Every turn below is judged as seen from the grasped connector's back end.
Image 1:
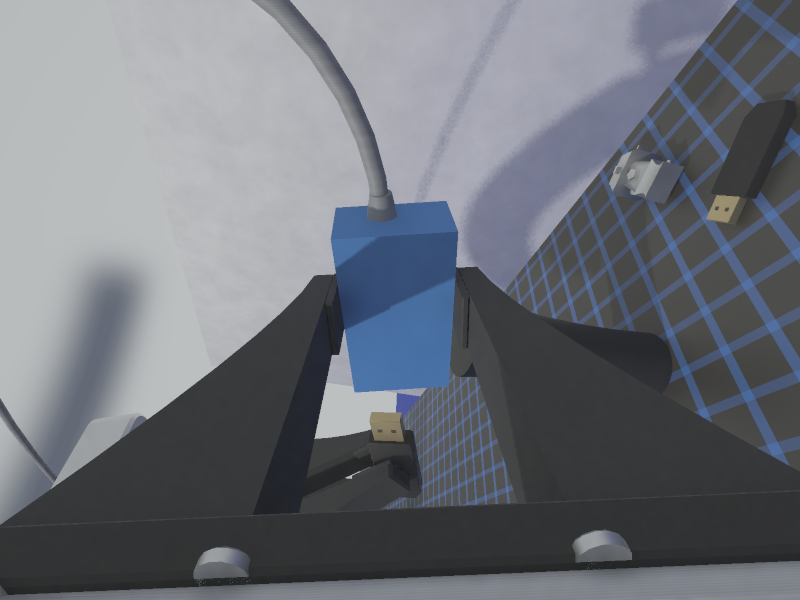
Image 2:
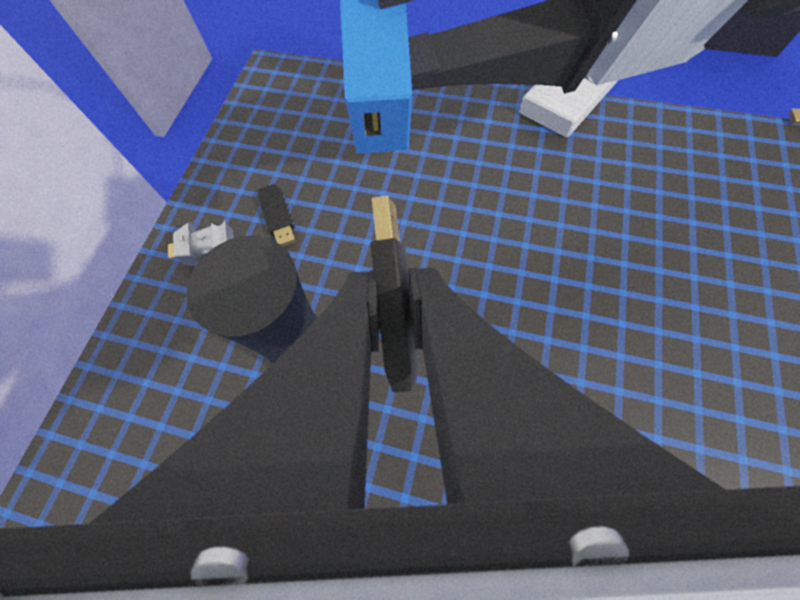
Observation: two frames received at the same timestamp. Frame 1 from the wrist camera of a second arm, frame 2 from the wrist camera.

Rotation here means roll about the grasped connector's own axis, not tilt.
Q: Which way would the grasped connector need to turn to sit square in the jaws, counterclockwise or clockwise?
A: Clockwise
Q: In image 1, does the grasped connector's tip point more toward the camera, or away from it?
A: Toward
